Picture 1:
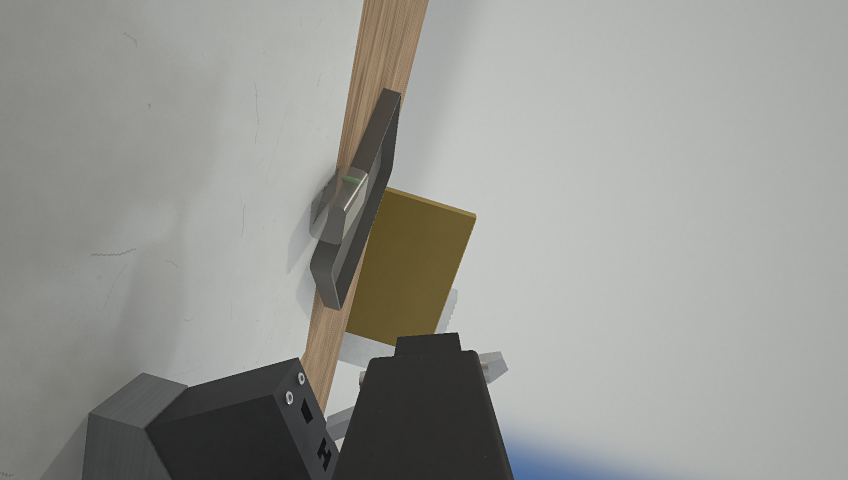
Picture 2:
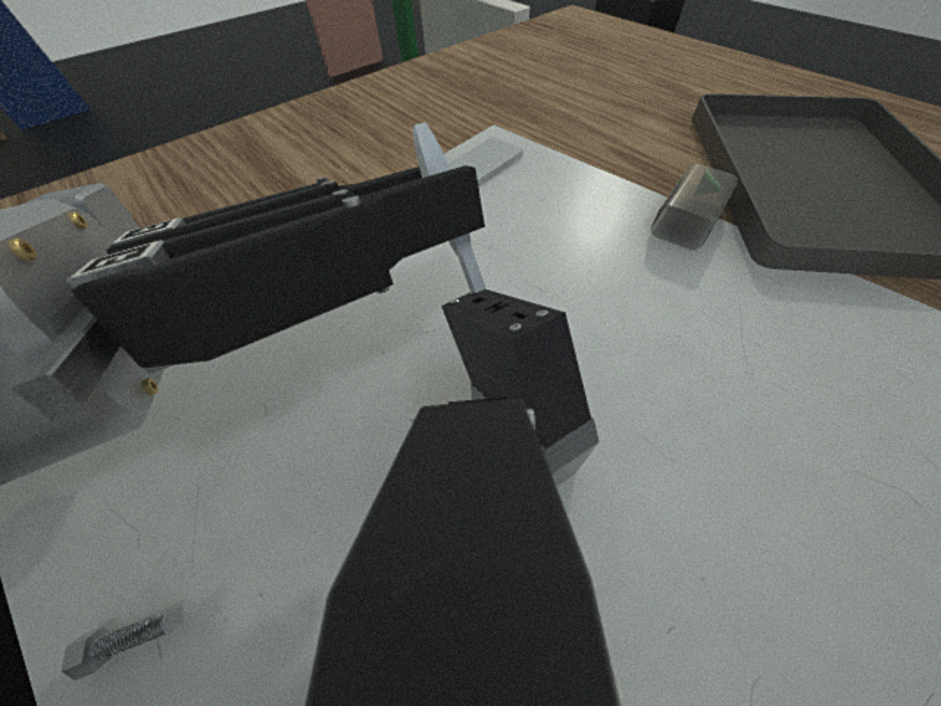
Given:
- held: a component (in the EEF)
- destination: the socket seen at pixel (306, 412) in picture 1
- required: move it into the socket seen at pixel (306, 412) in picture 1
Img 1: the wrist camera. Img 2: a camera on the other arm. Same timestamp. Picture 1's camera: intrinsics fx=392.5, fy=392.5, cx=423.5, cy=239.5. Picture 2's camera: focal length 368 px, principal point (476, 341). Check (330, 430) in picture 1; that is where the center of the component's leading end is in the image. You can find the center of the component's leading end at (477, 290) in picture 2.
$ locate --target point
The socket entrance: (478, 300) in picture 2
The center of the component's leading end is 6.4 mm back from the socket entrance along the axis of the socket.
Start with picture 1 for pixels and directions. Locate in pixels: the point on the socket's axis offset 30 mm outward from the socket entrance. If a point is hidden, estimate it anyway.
(390, 390)
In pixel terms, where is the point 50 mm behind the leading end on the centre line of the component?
(467, 375)
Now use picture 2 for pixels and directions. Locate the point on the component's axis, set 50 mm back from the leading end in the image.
(432, 163)
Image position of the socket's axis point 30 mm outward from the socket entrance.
(454, 232)
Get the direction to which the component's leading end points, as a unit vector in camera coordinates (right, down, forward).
[0.34, 0.90, 0.28]
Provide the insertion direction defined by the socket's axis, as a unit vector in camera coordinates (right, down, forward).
[0.32, 0.86, 0.40]
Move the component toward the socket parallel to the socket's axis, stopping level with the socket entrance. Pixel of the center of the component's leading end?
(482, 304)
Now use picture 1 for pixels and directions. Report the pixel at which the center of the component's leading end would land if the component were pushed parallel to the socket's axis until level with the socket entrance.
(313, 435)
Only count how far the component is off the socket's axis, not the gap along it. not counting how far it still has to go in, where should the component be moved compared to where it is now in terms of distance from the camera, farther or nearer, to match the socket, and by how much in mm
nearer, 2.8 mm
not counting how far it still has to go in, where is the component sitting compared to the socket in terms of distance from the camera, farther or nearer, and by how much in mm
farther, 2.8 mm
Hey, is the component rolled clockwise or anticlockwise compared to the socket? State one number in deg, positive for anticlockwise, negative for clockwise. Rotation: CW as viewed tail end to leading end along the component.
-0.3
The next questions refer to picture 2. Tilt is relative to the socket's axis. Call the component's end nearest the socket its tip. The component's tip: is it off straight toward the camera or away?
Toward, by 7.4°.
